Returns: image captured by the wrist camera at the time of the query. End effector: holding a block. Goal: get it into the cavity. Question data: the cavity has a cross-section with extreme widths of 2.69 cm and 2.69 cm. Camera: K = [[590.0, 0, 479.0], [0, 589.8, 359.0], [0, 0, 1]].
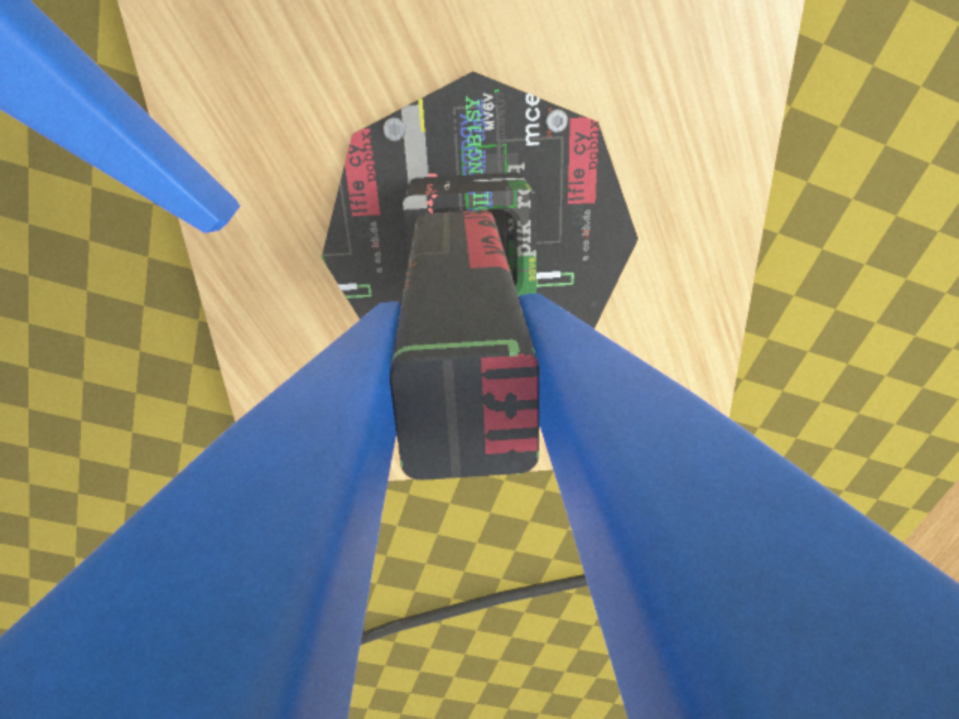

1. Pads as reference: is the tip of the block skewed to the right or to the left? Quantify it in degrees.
0°
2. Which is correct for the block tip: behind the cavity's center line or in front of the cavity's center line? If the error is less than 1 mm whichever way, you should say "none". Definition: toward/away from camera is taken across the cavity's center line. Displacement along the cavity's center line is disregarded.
in front
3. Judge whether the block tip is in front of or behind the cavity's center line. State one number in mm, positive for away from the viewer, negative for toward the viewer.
-5.7
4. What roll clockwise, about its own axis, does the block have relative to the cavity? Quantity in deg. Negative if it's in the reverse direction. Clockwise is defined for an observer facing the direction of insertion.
0
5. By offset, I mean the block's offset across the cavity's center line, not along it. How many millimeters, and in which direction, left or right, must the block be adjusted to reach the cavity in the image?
4.2 mm, right
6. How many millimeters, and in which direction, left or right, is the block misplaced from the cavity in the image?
4.2 mm, left
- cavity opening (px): (472, 257)
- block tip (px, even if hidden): (456, 250)
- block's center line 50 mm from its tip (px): (461, 323)
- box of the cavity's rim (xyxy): [422, 209, 518, 303]
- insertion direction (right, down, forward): [-0.05, -0.46, 0.89]
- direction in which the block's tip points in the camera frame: [-0.05, -0.46, 0.89]
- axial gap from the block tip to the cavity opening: 9.9 mm
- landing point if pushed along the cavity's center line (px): (456, 240)
